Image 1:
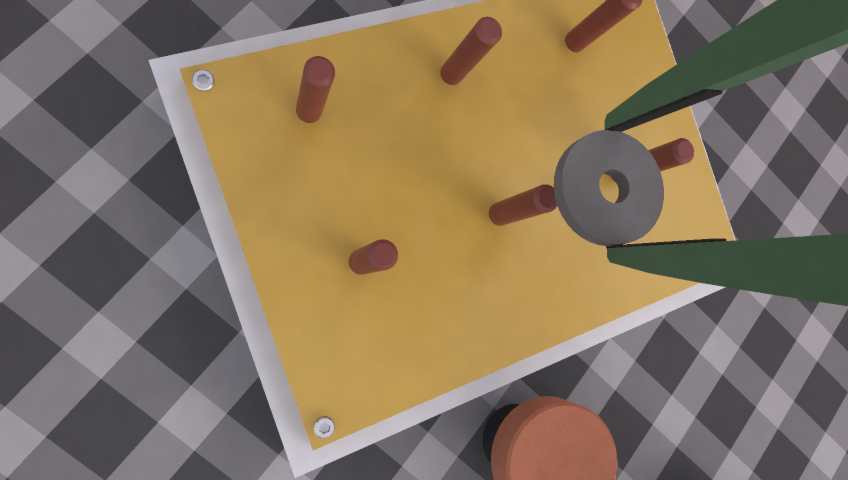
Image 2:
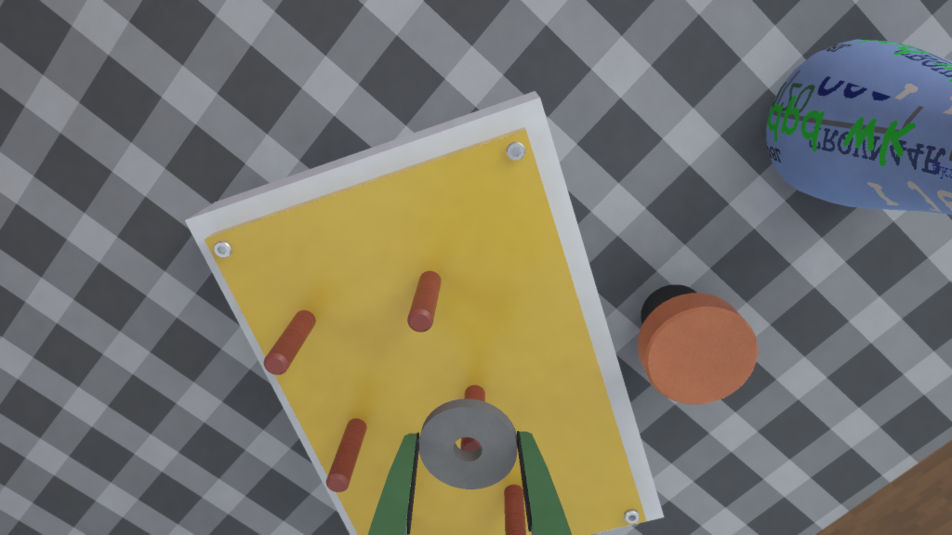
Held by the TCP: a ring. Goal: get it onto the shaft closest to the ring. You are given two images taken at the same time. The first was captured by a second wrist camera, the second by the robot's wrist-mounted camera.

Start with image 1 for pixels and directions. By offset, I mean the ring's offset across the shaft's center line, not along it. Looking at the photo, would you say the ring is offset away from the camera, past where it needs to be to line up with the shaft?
Yes
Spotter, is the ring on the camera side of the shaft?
No
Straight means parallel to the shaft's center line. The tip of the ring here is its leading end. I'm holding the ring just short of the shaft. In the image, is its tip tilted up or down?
Down
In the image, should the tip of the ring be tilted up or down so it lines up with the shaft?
up
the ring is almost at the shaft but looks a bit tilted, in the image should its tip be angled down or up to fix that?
its tip should be angled up.
